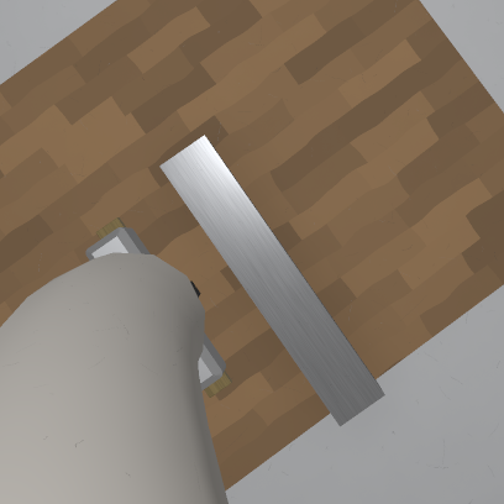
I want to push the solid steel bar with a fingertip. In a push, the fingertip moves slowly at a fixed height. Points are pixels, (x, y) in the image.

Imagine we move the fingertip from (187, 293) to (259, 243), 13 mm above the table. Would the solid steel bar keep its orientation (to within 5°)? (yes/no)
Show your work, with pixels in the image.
In the image, it goes mostly right.
The center of mass is at (272, 278).
The push's line passes above the center of mass.
Pushing right, above the center of mass, turns it clockwise.
Answer: no
